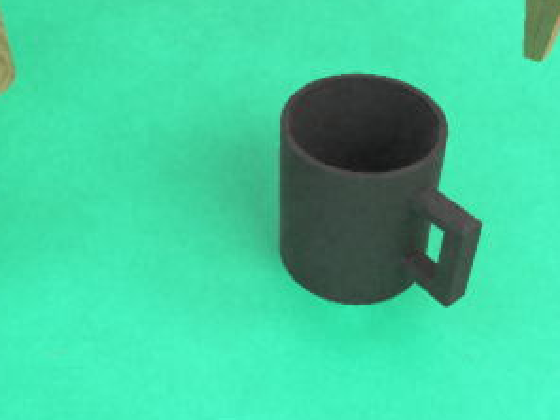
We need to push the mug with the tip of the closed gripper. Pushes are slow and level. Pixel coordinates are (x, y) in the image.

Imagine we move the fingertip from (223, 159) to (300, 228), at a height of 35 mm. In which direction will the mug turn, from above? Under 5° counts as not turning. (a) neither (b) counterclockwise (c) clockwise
b
